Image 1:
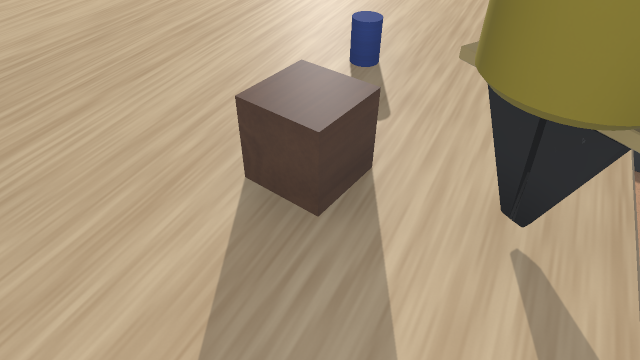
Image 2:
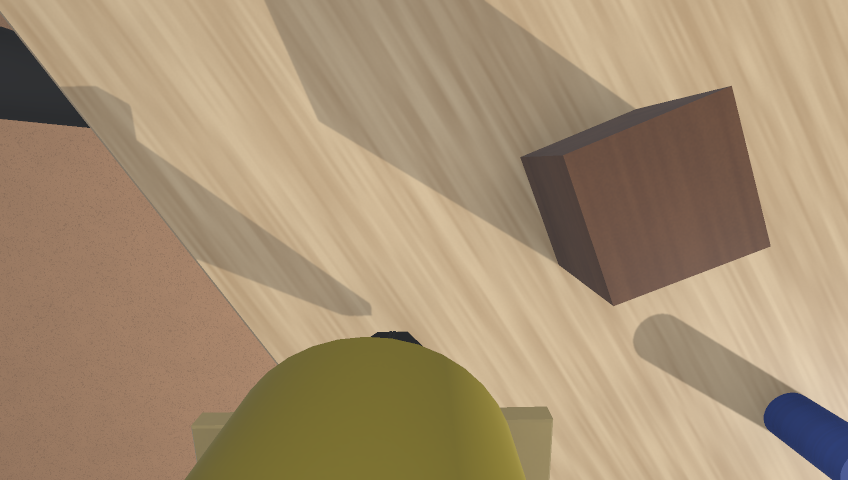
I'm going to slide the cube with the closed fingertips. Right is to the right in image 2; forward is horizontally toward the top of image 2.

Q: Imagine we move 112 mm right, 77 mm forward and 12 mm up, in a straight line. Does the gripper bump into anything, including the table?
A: Yes.
